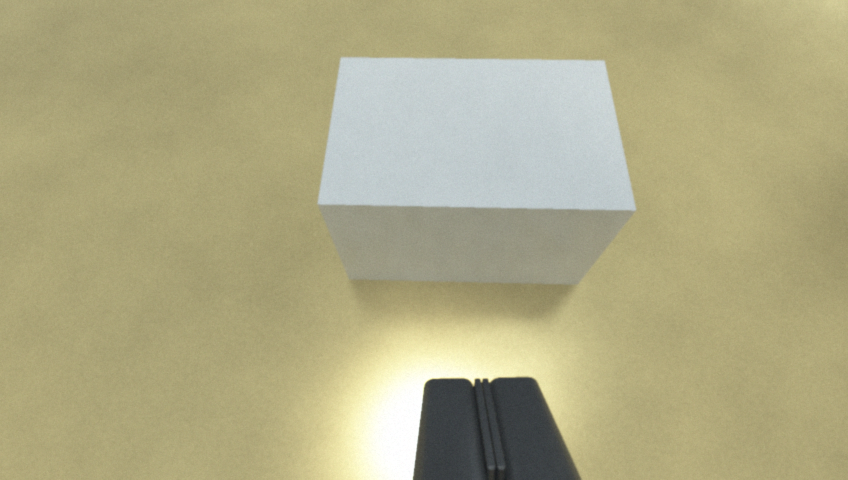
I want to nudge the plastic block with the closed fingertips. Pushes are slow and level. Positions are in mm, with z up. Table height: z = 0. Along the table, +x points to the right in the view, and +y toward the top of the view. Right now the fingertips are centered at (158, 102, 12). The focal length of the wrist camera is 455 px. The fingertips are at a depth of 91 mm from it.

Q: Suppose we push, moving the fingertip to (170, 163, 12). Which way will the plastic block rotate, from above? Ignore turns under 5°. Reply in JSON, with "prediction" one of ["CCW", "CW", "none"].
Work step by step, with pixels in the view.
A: The push goes from (479, 419) to (513, 169).
In the view, it goes mostly up.
The center of mass is at (466, 178). Projected to the push's height, it's at (464, 193).
The push's line passes right of the center of mass.
Pushing up, right of the center of mass, turns it counterclockwise.
Answer: {"prediction": "CCW"}
